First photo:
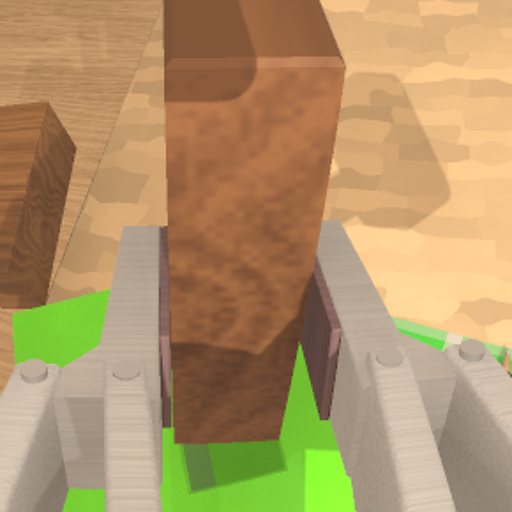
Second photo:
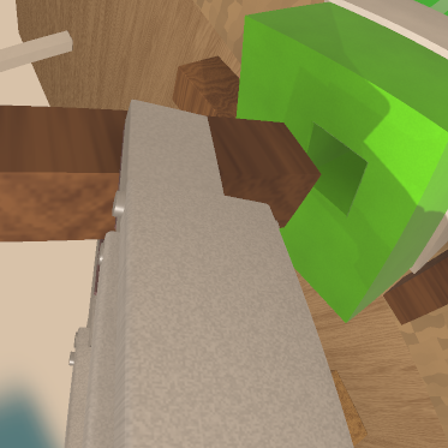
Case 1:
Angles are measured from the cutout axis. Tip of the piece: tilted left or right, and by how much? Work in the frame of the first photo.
Left by 14°

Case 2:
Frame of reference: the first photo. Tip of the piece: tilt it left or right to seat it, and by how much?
Right by 14°

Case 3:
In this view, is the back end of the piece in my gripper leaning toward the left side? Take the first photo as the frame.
No

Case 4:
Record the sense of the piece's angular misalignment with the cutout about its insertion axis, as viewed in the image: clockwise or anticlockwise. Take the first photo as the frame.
clockwise

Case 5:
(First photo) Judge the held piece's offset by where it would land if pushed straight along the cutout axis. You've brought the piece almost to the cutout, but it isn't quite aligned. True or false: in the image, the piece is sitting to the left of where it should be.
False

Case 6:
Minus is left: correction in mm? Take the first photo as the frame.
-3.5 mm

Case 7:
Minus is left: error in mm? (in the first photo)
3.5 mm

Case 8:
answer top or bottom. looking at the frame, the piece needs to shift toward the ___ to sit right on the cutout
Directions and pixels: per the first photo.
bottom

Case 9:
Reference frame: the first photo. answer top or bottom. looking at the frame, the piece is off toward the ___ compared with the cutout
top

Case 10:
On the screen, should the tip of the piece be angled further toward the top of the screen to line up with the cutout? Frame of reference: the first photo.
Yes

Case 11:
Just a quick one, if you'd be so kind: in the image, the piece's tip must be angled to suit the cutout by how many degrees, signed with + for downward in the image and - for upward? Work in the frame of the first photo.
-15°
